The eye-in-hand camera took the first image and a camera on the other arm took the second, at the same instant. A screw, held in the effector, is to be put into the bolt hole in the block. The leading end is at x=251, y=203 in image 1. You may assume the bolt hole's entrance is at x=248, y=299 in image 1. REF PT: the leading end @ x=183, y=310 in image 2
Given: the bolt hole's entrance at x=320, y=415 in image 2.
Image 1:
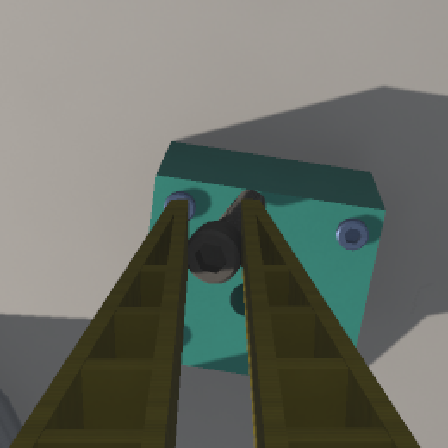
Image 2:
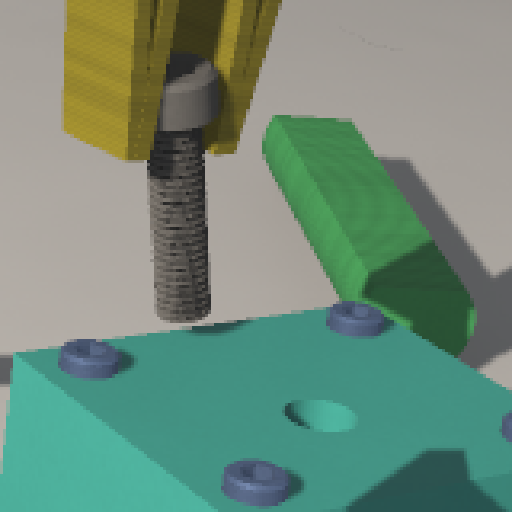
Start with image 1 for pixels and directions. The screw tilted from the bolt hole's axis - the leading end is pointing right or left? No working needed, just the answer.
Right
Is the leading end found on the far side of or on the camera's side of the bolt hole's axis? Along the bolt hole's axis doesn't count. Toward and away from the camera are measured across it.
Camera's side
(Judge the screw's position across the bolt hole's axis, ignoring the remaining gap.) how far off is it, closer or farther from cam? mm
closer, 21.4 mm
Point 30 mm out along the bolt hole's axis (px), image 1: x=243, y=379
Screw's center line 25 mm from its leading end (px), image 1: x=215, y=252
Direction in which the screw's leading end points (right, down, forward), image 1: [0.27, -0.28, 0.92]
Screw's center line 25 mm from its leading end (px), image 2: x=171, y=91
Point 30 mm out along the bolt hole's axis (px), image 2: x=362, y=124
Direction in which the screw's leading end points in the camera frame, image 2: [0.04, 0.92, 0.40]
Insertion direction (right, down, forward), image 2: [-0.12, 0.96, 0.27]
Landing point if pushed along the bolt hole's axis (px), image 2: x=180, y=336
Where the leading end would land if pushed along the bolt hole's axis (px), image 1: x=251, y=198
